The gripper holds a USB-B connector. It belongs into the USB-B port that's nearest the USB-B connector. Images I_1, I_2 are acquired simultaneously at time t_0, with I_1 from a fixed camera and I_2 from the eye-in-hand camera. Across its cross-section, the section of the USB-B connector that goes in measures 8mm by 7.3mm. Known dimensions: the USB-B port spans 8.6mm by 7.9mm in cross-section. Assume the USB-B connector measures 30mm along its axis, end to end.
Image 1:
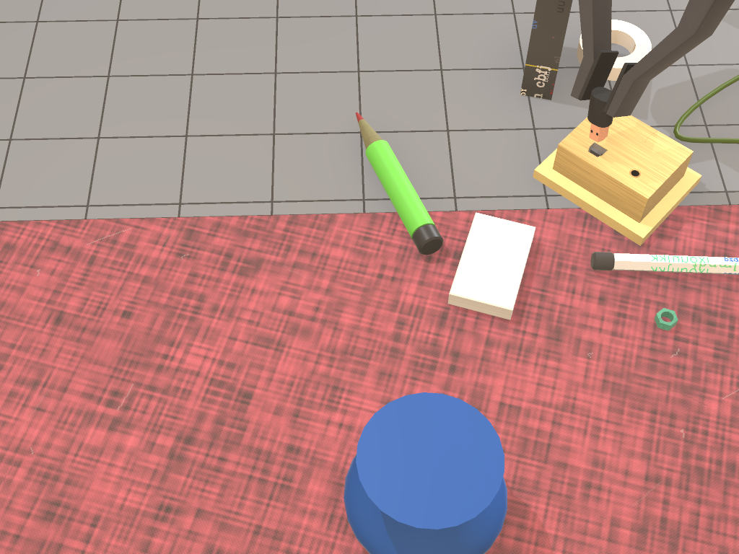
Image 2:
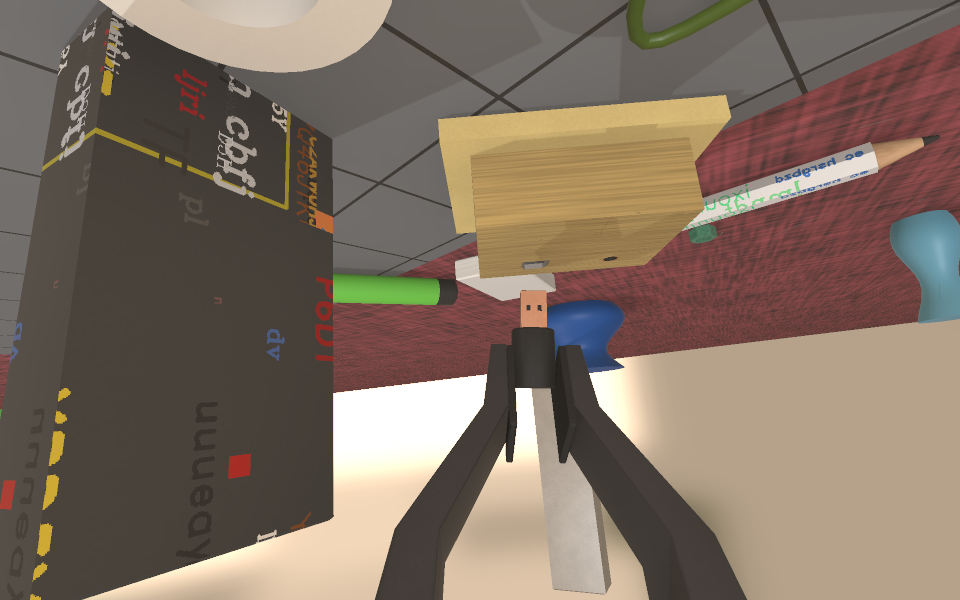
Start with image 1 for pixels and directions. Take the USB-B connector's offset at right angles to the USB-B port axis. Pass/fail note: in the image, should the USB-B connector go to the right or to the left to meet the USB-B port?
To the right
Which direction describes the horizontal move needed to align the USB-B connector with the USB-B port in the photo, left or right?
Right
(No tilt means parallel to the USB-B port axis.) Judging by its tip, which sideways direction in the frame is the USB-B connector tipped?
Right
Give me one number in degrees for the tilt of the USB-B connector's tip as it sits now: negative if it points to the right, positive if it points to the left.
-5°
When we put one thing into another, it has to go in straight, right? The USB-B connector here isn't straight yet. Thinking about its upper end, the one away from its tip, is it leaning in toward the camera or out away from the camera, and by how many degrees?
Out away from the camera, 2 degrees.
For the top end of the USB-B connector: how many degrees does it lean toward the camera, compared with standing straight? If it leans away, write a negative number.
-2°
